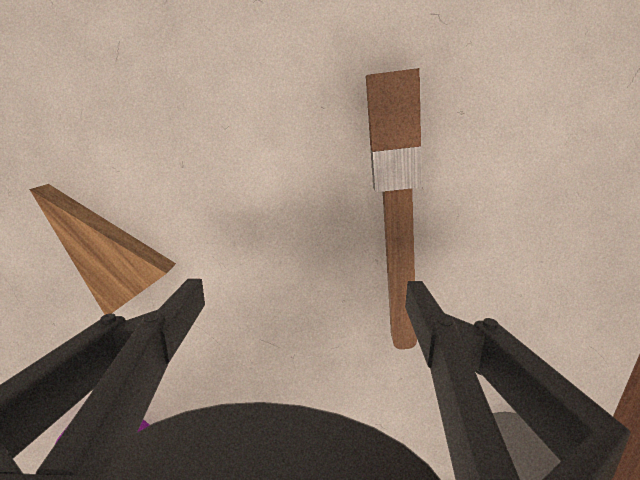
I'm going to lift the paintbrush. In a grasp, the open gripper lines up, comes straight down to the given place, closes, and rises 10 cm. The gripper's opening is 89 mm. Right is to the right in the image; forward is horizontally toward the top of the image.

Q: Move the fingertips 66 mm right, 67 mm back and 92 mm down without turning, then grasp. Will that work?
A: No

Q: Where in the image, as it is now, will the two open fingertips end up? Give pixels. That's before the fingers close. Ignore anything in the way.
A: [343, 313] and [465, 315]
